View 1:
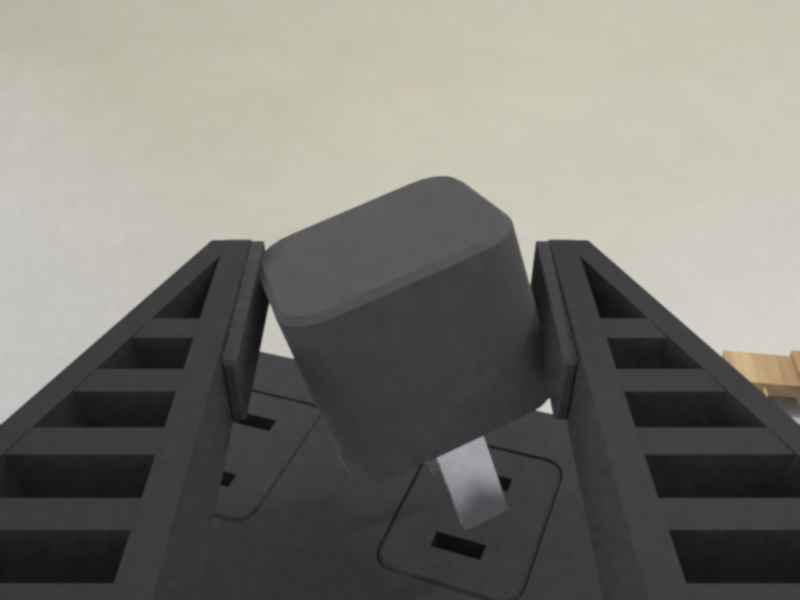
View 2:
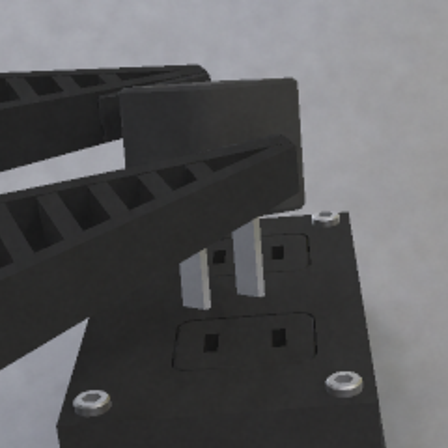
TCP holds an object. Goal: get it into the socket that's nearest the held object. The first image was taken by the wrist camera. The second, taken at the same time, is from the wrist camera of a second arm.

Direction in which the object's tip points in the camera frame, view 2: [0.06, 0.98, 0.19]
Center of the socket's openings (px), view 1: [472, 511]
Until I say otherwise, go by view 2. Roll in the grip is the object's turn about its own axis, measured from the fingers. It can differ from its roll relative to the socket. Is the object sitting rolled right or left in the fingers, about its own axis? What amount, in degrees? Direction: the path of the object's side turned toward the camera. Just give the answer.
Right, 17.7 degrees
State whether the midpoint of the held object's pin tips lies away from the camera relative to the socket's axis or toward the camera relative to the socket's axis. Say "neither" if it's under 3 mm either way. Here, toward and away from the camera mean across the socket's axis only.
neither
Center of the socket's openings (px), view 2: [245, 340]
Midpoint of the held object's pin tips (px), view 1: [467, 489]
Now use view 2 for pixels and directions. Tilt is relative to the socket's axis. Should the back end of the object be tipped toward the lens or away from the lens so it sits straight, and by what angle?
Toward the lens, 13.7°
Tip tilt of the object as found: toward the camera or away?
As found, the tip is tilted 13.7° toward the camera.
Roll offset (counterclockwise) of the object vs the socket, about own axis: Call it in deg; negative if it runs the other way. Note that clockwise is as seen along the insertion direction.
41.9
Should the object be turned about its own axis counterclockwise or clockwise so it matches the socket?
Clockwise
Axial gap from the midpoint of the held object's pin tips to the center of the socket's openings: 8.4 mm
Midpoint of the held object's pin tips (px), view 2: [224, 302]
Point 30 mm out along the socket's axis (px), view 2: [229, 189]
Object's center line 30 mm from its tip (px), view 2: [211, 139]
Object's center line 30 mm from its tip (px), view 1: [401, 309]
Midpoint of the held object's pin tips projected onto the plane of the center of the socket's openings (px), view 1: [470, 528]
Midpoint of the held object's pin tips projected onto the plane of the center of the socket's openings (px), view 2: [228, 343]
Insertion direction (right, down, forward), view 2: [0.07, 0.91, 0.42]
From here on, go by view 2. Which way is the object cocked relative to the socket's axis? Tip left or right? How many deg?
Left, 1.5 degrees
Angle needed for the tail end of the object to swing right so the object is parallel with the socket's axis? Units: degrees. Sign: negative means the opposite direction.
-1.5
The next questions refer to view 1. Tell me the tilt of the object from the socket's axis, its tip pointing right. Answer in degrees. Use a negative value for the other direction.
12.6
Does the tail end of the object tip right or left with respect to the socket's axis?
Left
